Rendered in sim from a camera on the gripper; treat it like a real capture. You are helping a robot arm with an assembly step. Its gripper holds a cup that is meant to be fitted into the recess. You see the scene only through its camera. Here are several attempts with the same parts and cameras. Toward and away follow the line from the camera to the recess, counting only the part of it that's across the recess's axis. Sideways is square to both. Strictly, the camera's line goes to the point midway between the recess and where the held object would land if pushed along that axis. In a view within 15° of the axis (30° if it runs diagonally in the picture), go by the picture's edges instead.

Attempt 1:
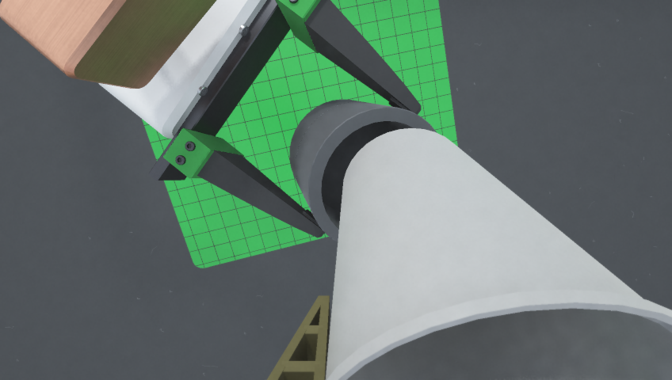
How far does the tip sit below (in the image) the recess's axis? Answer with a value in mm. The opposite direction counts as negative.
-4
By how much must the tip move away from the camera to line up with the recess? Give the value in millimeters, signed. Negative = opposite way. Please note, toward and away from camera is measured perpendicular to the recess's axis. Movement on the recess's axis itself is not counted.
-5
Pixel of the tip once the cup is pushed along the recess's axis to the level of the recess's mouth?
[395, 183]
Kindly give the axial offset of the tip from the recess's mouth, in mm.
9

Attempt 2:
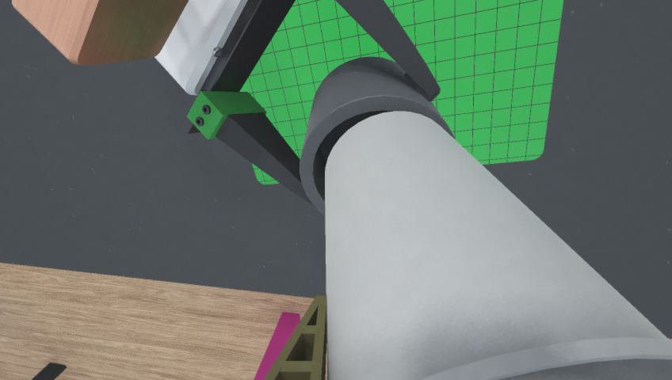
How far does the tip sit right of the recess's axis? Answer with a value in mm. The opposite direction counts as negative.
5
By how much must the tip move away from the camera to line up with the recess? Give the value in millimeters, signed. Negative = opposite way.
2
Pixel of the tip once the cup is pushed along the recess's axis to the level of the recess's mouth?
[388, 168]
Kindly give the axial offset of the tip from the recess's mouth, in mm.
5
